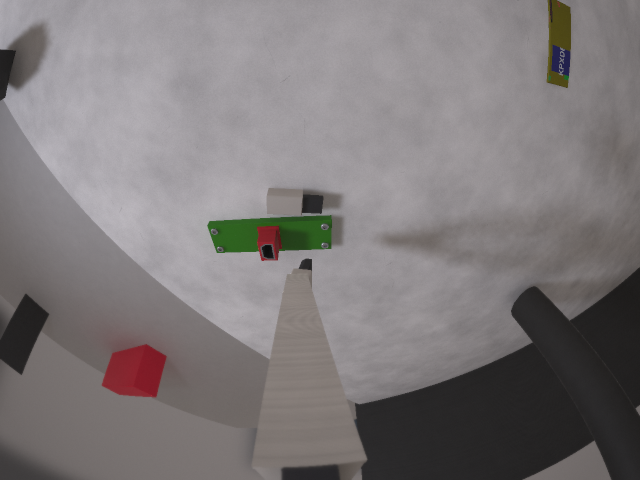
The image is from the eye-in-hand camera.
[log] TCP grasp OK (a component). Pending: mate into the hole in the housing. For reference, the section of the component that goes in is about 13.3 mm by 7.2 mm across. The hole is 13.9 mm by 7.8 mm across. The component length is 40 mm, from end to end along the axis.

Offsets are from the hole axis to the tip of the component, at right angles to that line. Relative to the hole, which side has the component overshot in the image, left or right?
Right
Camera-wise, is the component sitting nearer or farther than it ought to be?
nearer
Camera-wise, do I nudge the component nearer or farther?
farther
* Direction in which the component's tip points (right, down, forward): [0.16, -0.46, 0.87]
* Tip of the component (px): (307, 266)
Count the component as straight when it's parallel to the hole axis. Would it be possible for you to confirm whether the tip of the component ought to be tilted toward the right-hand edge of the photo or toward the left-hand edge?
It ought to be tilted toward the left-hand edge.
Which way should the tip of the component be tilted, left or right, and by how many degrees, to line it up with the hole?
Left, 13 degrees
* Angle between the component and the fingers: 15°
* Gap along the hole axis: 17.9 mm
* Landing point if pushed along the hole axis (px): (307, 249)
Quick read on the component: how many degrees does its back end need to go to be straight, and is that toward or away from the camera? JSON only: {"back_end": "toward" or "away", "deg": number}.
{"back_end": "away", "deg": 11}
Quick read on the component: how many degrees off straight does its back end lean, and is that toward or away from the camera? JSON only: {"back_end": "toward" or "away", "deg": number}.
{"back_end": "toward", "deg": 11}
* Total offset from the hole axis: 30.5 mm
